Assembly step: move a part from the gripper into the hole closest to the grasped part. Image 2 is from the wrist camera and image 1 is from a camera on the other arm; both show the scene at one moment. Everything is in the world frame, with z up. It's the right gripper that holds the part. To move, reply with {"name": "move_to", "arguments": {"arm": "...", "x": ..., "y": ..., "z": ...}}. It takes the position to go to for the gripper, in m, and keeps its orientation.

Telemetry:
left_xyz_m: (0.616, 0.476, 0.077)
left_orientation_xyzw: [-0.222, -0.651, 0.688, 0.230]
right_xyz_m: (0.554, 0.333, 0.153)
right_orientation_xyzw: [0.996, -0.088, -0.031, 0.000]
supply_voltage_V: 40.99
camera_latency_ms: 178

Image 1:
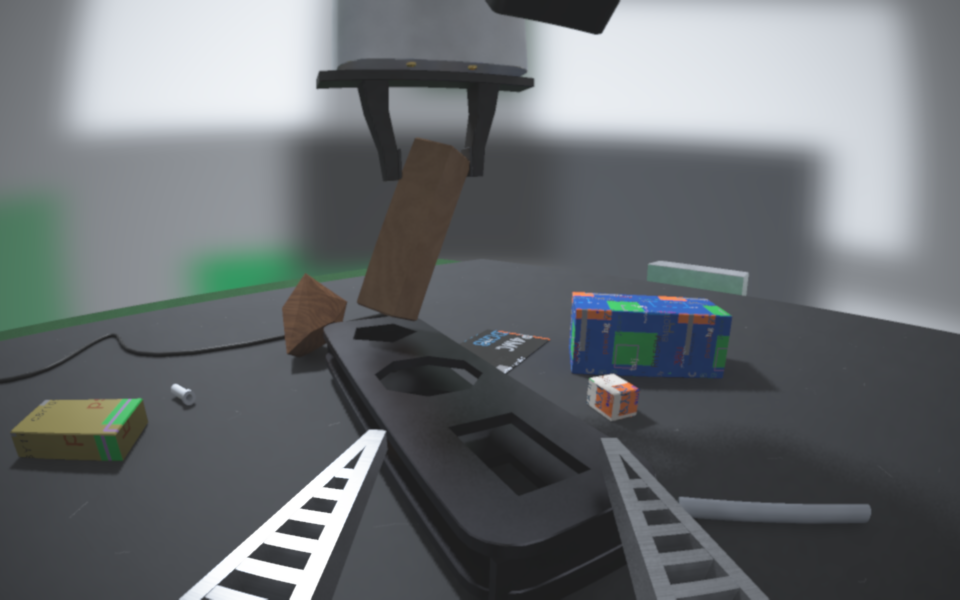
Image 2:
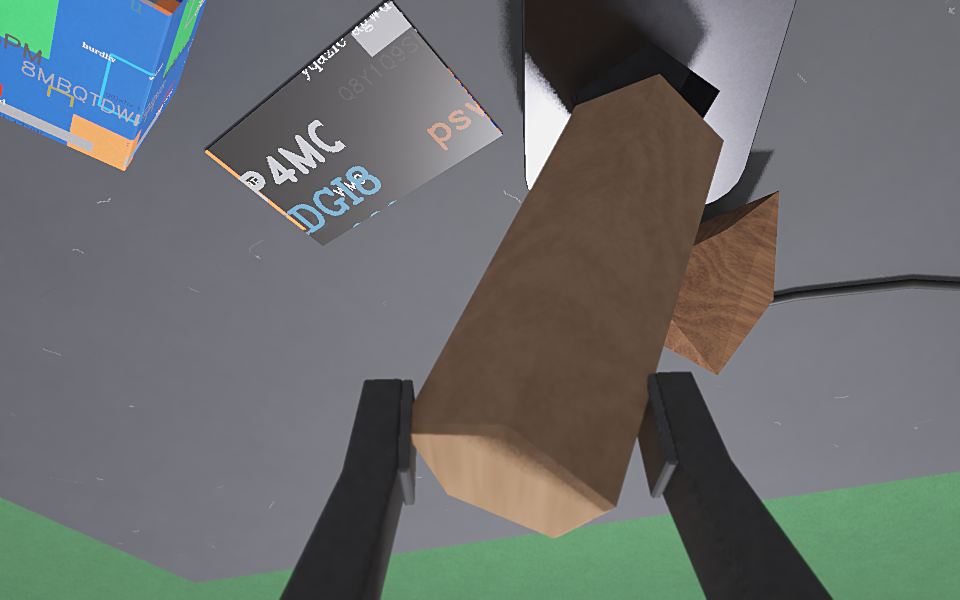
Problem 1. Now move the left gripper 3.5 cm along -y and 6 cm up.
{"name": "move_to", "arguments": {"arm": "left", "x": 0.616, "y": 0.441, "z": 0.137}}
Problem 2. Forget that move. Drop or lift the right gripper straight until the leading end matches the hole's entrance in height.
{"name": "move_to", "arguments": {"arm": "right", "x": 0.554, "y": 0.333, "z": 0.141}}
